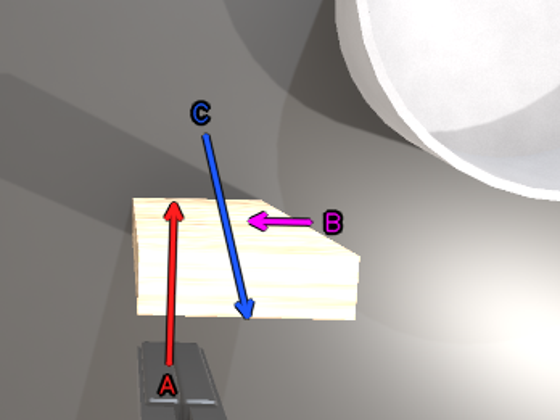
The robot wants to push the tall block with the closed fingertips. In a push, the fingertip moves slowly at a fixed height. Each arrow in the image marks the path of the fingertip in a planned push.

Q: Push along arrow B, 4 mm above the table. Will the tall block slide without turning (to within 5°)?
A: Yes.
